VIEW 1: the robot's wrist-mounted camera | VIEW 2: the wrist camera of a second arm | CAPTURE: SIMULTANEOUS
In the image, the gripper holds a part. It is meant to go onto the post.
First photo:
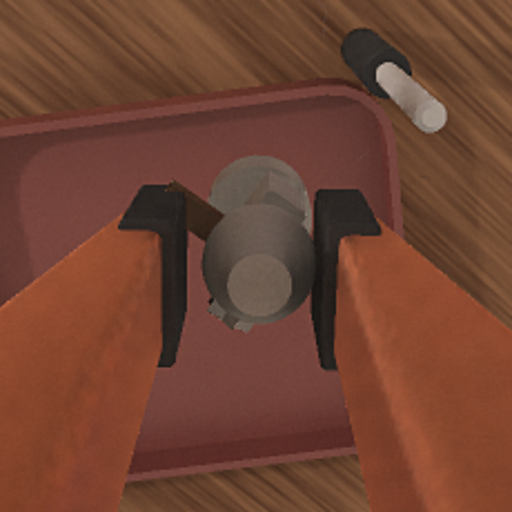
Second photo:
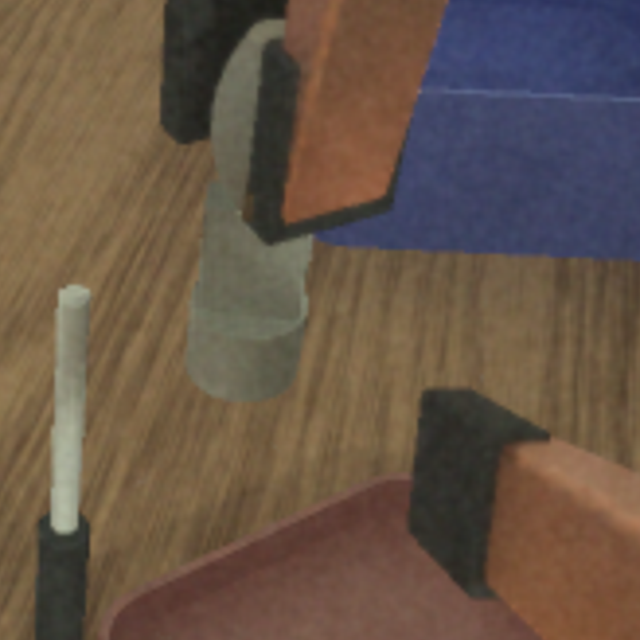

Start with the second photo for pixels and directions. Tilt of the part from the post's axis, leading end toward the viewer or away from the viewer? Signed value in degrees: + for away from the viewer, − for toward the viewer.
2
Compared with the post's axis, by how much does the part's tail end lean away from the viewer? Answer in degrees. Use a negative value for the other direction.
-2
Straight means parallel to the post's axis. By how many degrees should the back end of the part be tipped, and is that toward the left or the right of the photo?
2°, toward the right.
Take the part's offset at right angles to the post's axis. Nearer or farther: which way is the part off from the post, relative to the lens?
Nearer
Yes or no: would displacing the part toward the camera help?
No
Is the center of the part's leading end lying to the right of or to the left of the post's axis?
right
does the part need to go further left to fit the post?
yes
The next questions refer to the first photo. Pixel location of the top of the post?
(431, 117)
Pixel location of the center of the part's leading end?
(258, 204)
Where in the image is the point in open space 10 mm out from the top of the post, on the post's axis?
(442, 127)
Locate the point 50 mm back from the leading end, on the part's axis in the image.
(259, 277)
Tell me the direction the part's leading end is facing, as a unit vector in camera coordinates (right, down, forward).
[-0.01, -0.28, 0.96]
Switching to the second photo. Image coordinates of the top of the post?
(74, 290)
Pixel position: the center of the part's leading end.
(241, 365)
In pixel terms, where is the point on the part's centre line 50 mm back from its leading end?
(279, 63)
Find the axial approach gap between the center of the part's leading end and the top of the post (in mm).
2.4 mm
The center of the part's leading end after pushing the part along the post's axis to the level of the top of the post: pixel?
(239, 377)
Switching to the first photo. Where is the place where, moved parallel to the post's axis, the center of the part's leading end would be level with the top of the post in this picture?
(258, 201)
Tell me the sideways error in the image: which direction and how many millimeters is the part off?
Left, 29.7 mm
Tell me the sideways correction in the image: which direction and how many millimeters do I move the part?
Right, 29.7 mm
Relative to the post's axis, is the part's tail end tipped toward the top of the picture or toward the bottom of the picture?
up
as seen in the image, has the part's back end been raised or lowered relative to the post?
it's been raised.
